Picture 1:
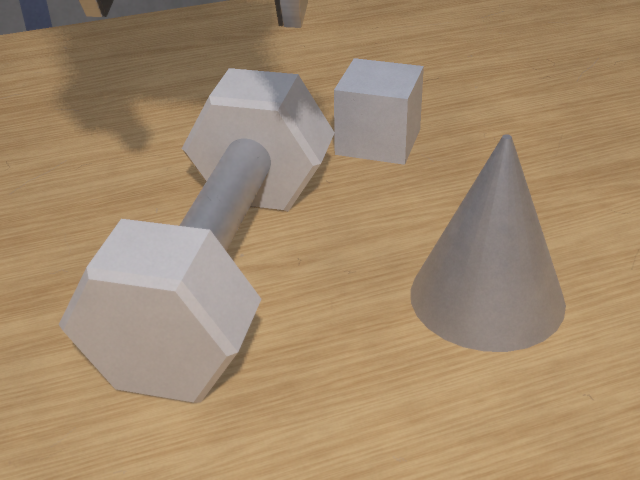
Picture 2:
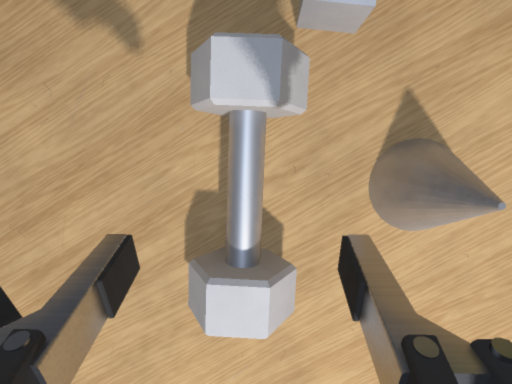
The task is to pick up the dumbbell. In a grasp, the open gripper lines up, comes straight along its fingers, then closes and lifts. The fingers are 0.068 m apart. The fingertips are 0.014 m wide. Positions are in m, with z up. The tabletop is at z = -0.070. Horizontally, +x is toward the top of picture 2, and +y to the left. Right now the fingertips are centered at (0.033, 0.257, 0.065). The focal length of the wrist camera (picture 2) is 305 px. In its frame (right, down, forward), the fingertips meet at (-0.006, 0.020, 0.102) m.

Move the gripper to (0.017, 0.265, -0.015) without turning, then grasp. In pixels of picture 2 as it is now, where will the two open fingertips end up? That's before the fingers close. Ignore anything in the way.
(181, 231) and (293, 231)

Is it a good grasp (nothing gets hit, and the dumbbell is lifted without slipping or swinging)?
No
